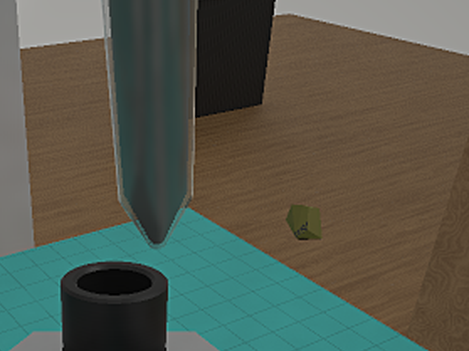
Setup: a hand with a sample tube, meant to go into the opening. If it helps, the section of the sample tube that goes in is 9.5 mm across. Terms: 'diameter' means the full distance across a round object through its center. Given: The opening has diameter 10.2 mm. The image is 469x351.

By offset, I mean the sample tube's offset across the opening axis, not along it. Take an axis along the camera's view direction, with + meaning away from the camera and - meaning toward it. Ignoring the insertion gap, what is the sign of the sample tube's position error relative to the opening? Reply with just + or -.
+
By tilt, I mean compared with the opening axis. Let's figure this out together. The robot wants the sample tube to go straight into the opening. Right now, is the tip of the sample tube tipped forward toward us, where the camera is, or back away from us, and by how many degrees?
Back away from us, 24 degrees.
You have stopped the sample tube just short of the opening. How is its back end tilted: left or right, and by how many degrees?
Left, 3°
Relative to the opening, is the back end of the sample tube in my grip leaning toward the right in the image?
No
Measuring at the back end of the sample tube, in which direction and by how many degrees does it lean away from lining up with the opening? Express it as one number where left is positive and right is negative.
+3°
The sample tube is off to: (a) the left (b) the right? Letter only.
b
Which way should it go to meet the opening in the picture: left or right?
Left
